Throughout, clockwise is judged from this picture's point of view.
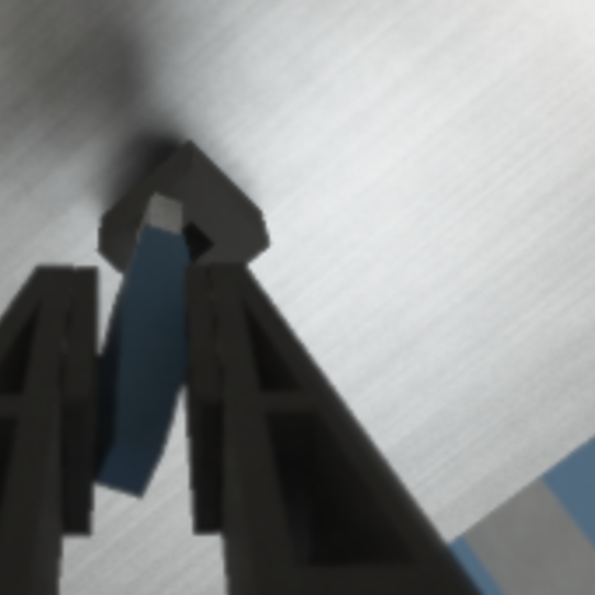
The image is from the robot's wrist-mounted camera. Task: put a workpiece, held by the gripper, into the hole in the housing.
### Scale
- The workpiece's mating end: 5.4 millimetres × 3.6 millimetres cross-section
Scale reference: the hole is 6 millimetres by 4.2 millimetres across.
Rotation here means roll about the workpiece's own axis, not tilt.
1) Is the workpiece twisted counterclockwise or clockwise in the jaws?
Clockwise
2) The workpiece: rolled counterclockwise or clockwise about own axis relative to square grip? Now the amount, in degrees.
20 degrees clockwise
